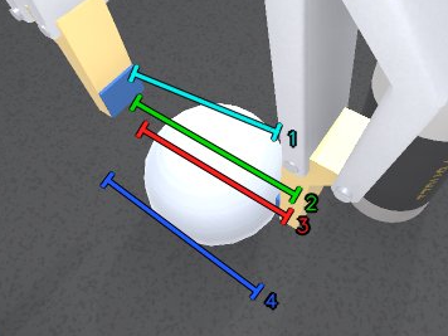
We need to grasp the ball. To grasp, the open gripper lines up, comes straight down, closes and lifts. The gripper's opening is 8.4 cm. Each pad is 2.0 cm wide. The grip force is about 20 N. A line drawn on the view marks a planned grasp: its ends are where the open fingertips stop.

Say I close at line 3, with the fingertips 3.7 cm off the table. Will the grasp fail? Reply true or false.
false
